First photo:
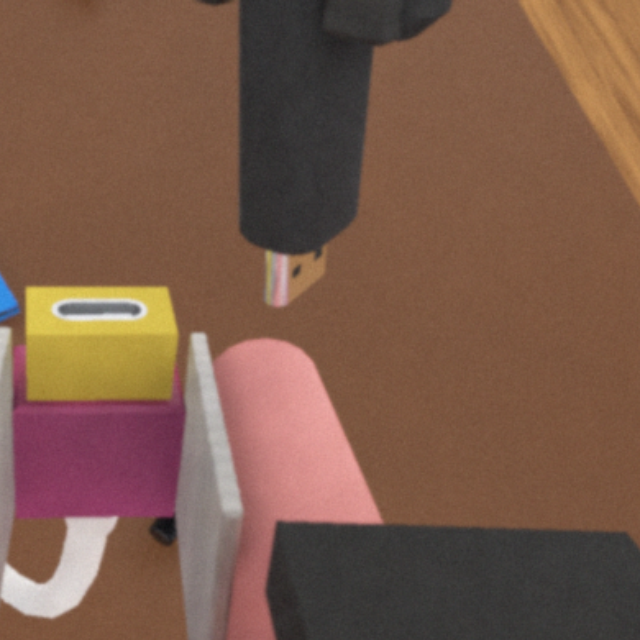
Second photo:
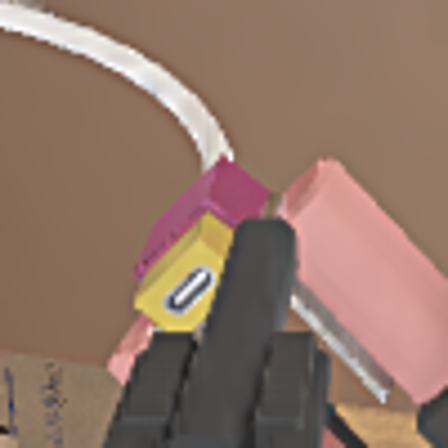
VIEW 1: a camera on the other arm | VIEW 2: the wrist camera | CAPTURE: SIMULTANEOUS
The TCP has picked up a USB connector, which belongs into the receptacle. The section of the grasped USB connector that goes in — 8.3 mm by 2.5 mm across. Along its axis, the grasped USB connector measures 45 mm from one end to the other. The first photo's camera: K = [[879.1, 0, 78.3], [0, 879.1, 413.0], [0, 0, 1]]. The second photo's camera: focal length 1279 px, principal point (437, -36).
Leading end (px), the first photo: (295, 287)
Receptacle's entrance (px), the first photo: (99, 309)
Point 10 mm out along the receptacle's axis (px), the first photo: (103, 218)
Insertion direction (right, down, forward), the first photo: [-0.02, 0.78, 0.62]
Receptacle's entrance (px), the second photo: (189, 290)
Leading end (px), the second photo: (276, 216)
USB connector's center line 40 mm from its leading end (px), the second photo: (214, 434)
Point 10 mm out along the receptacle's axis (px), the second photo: (176, 330)
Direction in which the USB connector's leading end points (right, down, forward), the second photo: [0.06, -0.43, 0.90]
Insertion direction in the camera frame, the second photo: [0.00, -0.30, 0.95]
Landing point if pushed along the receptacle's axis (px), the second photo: (279, 205)
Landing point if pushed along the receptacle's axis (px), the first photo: (289, 312)
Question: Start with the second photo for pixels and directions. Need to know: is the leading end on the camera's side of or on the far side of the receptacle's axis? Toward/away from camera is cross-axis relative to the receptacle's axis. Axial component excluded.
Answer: Camera's side
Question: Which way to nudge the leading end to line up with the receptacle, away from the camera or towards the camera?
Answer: Away
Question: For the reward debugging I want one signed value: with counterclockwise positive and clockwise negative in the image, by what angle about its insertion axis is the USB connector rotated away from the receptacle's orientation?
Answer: 43°
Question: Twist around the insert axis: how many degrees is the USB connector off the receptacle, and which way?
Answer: 43°, counterclockwise
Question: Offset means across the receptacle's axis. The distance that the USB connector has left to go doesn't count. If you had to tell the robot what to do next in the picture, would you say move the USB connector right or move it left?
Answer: I'd say move it left.
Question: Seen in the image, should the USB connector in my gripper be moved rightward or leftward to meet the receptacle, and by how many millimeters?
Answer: Leftward, 8.9 mm
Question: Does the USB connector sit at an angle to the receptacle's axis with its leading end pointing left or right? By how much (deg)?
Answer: Right, 1°
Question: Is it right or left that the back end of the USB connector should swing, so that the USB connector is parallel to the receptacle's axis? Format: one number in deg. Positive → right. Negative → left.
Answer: 1
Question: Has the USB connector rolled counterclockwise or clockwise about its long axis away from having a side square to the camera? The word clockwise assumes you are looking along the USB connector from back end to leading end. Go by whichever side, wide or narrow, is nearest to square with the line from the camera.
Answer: Counterclockwise
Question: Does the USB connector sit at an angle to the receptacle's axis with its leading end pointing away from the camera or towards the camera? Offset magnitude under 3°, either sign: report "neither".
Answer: Towards
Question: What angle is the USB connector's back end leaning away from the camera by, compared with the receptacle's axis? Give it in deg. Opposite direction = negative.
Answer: 9
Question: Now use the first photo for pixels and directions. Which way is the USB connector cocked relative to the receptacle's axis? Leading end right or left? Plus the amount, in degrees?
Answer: Right, 8°
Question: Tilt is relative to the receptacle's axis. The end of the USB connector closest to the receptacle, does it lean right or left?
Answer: It leans right.
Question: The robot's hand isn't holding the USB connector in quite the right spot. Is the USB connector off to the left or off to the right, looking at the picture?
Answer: It's off to the right.
